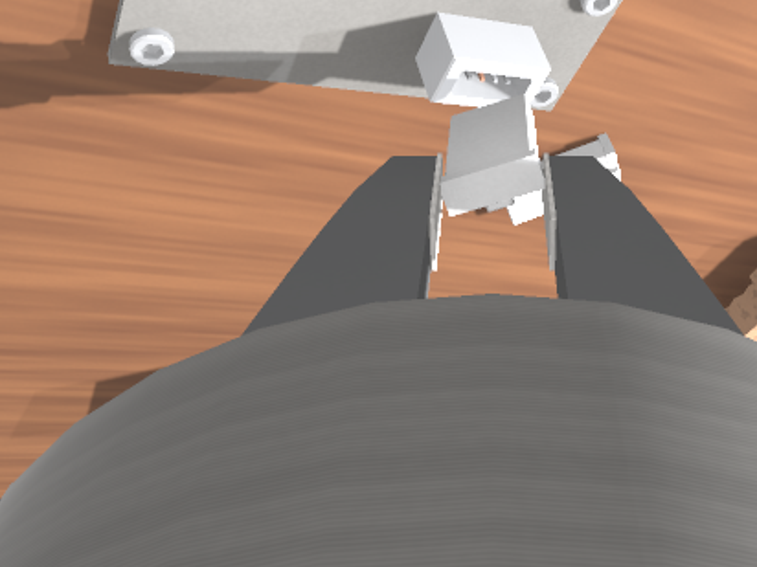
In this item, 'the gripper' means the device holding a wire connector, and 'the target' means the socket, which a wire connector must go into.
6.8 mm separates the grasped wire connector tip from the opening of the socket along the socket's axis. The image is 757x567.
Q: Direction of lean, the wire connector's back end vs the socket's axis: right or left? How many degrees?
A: 8° left
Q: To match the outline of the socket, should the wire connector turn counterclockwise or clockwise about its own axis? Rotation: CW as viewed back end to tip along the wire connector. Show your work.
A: Across its tip, its midline runs from [455, 129] to [530, 106]
Matched to the socket, that would run from [455, 104] to [529, 130]
So it's rolled about 39° counterclockwise
Final answer: clockwise
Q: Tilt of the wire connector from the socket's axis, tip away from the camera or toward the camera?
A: away
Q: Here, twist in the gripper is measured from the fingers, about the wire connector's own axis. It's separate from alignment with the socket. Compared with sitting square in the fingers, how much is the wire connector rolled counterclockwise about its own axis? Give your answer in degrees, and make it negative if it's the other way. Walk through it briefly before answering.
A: Across its tip, its midline runs from [455, 129] to [530, 106]
Square in the fingers, that would run from [452, 117] to [532, 117]
So it's rolled about 18° counterclockwise
Final answer: 18
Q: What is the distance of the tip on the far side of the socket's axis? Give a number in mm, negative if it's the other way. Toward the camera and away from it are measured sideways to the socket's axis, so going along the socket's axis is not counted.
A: -0.6
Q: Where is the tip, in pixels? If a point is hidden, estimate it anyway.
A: [492, 117]
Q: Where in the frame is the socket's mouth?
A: [491, 87]
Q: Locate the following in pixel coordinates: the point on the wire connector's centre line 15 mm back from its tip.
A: [492, 155]
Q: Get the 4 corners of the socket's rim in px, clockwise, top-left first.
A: [462, 70], [533, 79], [519, 102], [448, 94]
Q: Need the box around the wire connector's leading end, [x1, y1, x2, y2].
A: [450, 92, 534, 142]
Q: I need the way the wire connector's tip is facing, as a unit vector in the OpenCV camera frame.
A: [0.00, -0.39, 0.92]
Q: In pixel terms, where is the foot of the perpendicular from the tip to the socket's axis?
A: [503, 116]
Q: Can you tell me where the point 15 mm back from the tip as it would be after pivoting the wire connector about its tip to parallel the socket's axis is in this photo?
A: [519, 187]
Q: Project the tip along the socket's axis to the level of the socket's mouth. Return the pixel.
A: [481, 88]
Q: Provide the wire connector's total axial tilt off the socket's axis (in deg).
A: 31
